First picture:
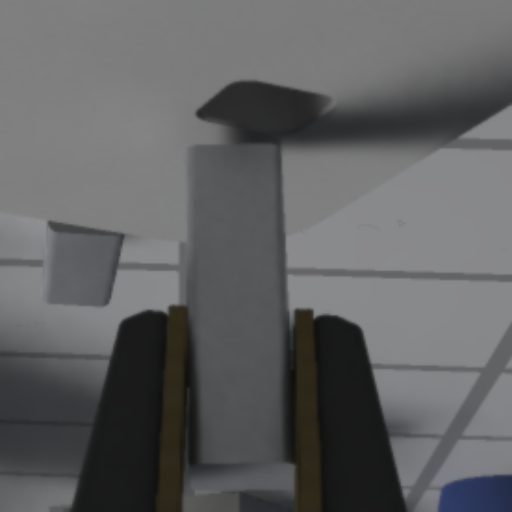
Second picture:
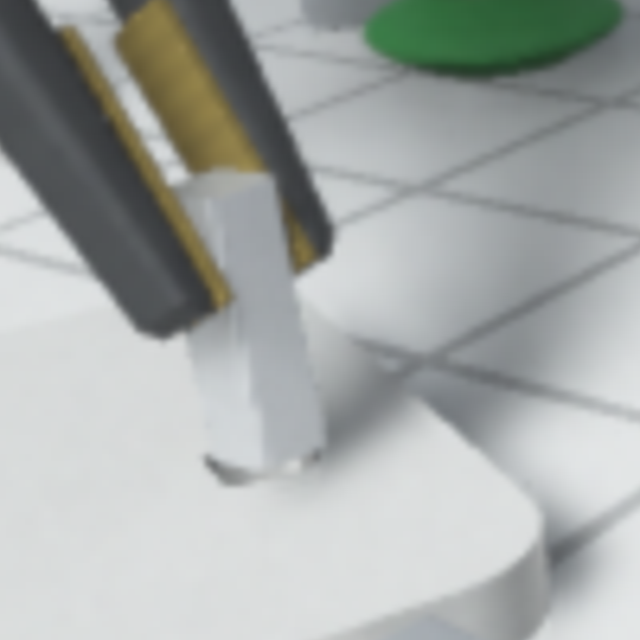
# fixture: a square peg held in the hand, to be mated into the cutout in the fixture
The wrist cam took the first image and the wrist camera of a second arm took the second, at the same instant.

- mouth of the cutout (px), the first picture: (265, 108)
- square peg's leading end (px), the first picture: (232, 164)
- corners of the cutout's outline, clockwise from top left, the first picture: (192, 117), (239, 78), (340, 99), (289, 136)
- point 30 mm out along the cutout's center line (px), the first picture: (264, 472)
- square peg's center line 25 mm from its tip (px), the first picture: (241, 456)
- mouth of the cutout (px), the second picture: (260, 457)
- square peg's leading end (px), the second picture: (270, 450)
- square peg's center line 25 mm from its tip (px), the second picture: (217, 201)
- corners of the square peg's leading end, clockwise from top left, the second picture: (208, 459), (272, 428), (331, 441), (268, 473)
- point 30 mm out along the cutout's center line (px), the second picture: (199, 170)
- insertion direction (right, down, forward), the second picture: [0.06, 0.87, 0.48]
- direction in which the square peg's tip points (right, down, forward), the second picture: [0.08, 0.90, 0.43]
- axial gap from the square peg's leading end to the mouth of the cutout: 3 mm
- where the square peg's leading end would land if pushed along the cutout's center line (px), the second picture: (276, 479)
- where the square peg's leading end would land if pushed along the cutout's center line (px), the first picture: (233, 130)

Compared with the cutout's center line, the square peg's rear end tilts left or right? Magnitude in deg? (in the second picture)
0 deg

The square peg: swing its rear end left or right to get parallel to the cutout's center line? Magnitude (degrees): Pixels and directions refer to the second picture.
0 deg

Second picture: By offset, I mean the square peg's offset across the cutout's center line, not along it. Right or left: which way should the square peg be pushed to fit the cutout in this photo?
It should be pushed to the left.

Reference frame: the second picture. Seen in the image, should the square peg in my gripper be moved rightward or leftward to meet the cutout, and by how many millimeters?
Leftward, 1 mm

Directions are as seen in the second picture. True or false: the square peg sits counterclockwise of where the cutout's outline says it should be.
True.

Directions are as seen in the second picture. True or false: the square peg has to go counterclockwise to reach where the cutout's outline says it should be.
False.

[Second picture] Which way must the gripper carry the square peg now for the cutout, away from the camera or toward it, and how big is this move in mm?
Away from the camera, 6 mm.

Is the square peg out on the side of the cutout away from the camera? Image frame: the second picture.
No

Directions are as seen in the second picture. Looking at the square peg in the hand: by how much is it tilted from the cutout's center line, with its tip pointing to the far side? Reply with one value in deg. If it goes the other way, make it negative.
-4
